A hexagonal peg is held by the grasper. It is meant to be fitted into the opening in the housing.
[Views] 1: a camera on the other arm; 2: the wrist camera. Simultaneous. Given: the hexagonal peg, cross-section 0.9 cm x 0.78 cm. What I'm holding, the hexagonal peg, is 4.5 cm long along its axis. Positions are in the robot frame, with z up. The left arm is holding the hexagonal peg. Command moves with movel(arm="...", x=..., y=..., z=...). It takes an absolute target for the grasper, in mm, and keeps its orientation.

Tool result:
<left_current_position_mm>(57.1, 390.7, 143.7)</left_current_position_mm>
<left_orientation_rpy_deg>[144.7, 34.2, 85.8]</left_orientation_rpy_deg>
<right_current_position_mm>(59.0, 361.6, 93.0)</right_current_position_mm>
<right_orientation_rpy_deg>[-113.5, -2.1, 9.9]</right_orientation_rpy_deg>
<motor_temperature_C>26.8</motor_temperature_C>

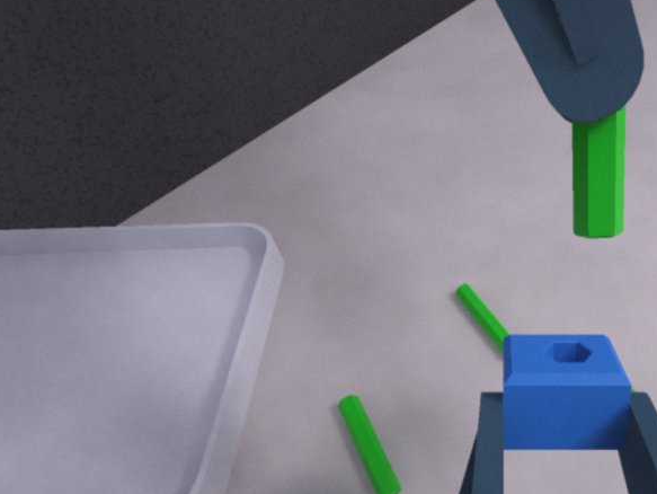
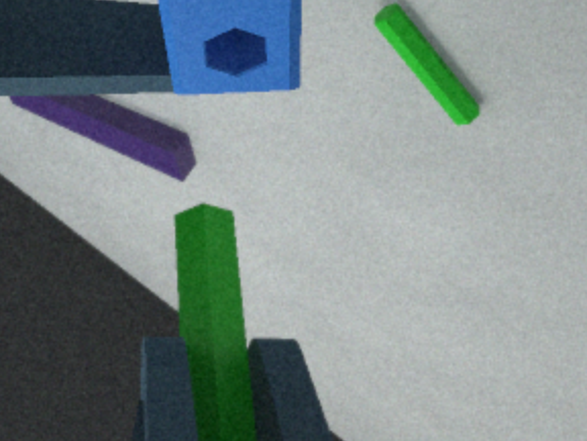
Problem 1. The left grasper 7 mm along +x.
movel(arm="left", x=64.1, y=390.7, z=143.7)
